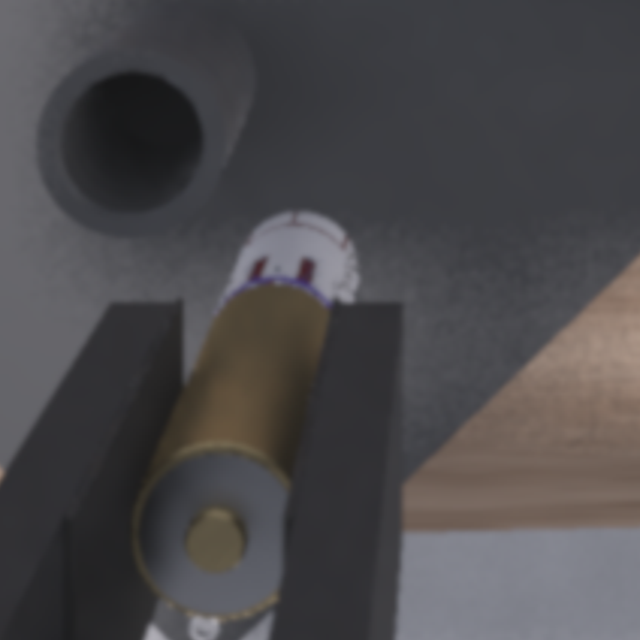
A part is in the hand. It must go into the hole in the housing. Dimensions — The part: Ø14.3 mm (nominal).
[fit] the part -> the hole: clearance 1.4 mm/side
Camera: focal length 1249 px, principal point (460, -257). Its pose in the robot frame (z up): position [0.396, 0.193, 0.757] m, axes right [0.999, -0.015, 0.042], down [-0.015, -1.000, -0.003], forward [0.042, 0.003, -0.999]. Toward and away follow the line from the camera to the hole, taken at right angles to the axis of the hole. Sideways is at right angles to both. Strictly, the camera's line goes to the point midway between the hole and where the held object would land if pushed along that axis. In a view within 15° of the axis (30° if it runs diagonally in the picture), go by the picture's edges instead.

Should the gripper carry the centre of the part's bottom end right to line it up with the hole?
No
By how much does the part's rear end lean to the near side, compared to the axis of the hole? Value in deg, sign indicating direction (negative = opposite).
-1.1
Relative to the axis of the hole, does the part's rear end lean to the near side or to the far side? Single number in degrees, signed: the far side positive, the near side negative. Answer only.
1.1
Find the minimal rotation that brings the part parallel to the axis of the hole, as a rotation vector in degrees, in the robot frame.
[0, 2, 0]
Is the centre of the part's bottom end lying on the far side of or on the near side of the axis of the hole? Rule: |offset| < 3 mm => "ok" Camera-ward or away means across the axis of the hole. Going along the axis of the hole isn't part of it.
Far side
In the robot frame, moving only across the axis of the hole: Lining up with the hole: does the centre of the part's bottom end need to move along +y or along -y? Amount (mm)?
15.6 mm +y
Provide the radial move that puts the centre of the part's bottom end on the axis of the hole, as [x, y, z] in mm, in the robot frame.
[-19.8, 15.6, 0.0]
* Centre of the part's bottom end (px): (298, 270)
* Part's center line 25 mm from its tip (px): (266, 375)
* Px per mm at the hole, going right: 8.4
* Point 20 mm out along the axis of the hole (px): (88, 205)
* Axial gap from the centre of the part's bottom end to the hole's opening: 0.4 mm
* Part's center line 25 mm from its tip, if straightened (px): (277, 374)
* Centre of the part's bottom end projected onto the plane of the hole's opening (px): (299, 268)
